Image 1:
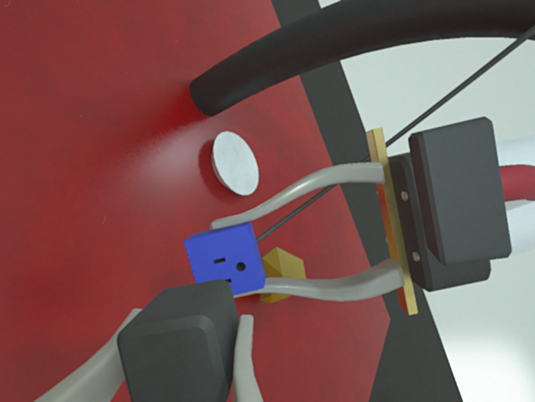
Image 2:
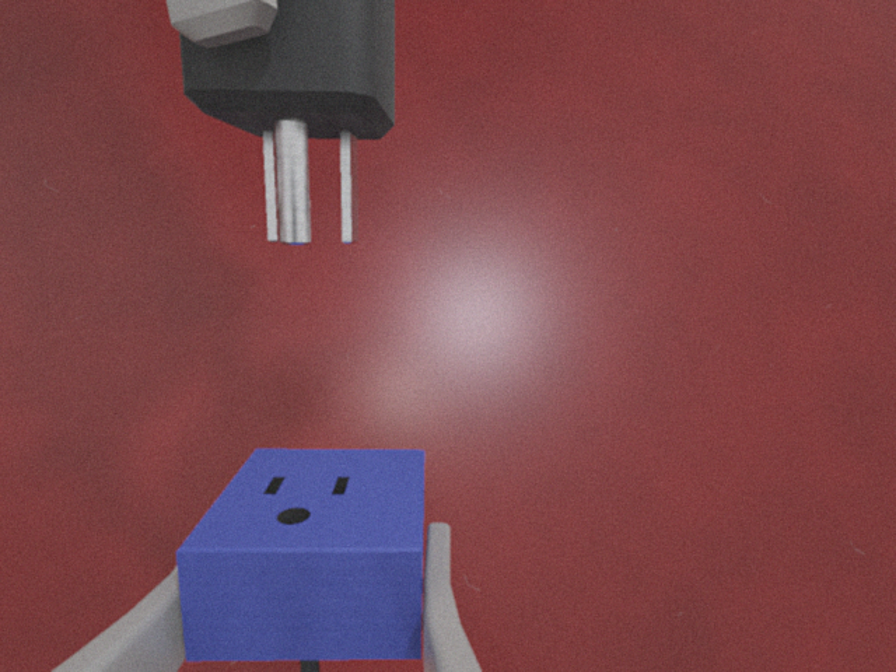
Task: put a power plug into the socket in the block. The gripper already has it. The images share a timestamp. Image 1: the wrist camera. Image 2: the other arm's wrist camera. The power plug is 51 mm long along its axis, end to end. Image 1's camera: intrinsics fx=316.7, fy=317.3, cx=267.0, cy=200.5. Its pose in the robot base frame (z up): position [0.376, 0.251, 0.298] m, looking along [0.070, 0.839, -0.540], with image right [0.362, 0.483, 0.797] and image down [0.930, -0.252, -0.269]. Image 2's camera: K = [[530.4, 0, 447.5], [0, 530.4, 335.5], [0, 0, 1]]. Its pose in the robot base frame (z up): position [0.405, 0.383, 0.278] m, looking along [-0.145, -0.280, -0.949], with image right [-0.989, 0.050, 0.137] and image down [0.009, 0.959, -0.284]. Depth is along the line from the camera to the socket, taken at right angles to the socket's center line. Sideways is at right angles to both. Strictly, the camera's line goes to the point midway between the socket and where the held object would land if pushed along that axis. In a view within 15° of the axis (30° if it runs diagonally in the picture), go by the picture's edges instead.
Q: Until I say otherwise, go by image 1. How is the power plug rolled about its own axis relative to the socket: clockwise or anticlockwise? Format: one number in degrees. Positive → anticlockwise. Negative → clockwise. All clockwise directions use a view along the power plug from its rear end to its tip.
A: -4

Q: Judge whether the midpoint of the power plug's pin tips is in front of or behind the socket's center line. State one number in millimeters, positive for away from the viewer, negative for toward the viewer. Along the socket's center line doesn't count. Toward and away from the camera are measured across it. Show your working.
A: Image 1: tip at (212,297), socket at (231,269)
Image 2: tip at (306,243), socket at (301,498)
Let g be the gap along the axis, d the offset away from image 1's camera, and s the offset to the right in image 1
s ≈ -1.6 mm
In image 1 it looks 13.9 mm out along the axis: 0.34 g + 0.94 d + 0.01 s = 13.9
In image 2 it looks 40.5 mm out along the axis: 0.88 g + 0.4 d - 0.25 s = 40.5
Solving: g = 46.5 mm, d = -2.0 mm
Answer: -2.0
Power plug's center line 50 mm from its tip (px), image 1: (171,369)
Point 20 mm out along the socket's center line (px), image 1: (224,281)
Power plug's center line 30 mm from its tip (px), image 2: (299,46)
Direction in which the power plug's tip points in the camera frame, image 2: [-0.02, 0.98, 0.20]
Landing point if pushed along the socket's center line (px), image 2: (314,498)
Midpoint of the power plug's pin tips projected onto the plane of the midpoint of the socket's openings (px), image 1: (229,265)
